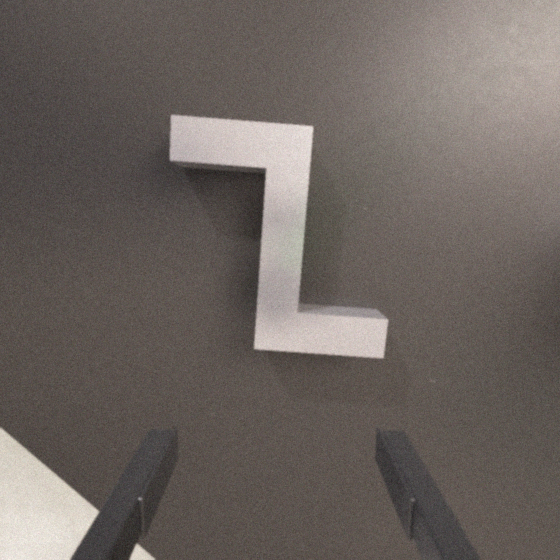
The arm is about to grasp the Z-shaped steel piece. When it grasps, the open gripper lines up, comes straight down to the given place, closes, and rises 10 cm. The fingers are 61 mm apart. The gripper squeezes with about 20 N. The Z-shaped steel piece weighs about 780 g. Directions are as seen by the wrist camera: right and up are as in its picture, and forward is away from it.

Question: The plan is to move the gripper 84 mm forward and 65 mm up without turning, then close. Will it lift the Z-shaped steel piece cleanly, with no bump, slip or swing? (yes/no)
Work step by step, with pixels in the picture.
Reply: Open fingertips: [219, 250] and [335, 251]
Their height above the table: 12 mm
Way in: clear.
The fingers overlap it by 11 mm from their tips.
Width at the pads: 21 mm
Once gripped, the pads press on it head-on.
Weight: about 780 g
Center of mass: [282, 241], 5 mm horizontally from the middle of where it's gripped
The pads can hold that.
Answer: yes

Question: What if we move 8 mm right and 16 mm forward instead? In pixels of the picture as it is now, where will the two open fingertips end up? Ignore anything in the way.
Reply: [211, 423] and [385, 424]
